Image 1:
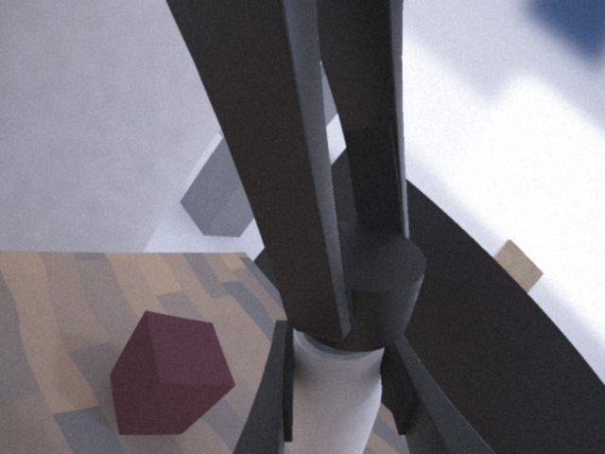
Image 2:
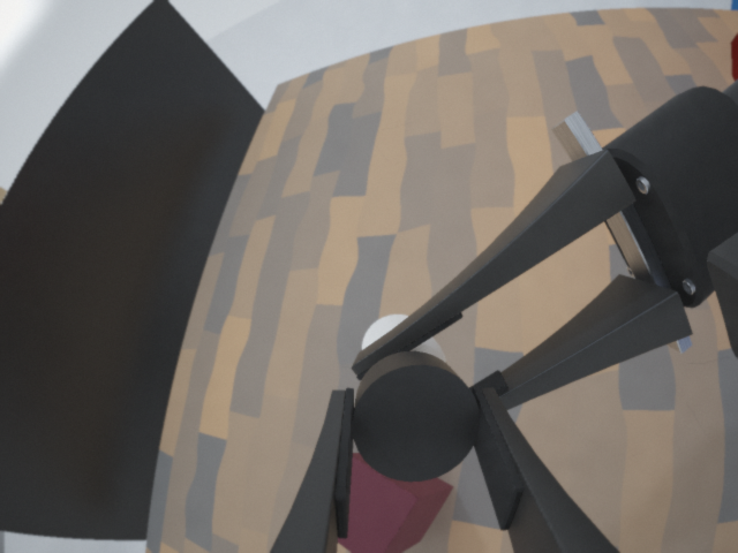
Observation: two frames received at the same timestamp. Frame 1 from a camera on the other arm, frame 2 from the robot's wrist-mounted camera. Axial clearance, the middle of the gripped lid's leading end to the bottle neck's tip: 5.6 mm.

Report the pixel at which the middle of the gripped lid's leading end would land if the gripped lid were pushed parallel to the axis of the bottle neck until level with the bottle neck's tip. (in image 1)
(349, 324)
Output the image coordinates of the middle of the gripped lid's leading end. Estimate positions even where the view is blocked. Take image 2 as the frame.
(409, 403)
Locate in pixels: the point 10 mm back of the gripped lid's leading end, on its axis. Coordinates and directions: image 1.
(357, 278)
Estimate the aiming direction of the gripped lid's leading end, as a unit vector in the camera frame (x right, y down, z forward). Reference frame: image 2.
[0.01, 0.01, 1.00]
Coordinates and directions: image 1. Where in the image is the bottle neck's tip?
(340, 326)
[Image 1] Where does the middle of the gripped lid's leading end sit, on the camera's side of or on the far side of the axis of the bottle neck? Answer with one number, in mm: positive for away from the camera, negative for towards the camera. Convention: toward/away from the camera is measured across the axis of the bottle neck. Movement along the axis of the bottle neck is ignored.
1.1
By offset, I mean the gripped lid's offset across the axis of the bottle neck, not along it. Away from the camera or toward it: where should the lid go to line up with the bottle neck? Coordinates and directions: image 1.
Toward it
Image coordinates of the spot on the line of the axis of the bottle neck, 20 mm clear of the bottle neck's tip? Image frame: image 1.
(346, 264)
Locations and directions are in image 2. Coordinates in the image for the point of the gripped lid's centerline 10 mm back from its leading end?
(413, 415)
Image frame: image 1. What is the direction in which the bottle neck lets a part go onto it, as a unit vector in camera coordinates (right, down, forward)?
[0.00, 0.90, 0.43]
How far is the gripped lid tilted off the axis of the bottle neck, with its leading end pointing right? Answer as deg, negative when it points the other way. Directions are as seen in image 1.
-3
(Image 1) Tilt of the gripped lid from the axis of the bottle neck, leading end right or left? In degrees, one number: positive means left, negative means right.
3
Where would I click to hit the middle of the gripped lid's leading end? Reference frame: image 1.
(351, 309)
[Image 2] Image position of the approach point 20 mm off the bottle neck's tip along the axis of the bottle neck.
(423, 430)
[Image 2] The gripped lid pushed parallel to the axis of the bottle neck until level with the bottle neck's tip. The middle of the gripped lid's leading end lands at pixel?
(407, 396)
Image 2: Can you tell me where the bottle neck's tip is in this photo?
(414, 401)
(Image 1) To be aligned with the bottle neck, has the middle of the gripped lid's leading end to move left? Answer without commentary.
Yes
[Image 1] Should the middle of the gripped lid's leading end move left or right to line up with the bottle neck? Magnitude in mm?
2.3 mm left
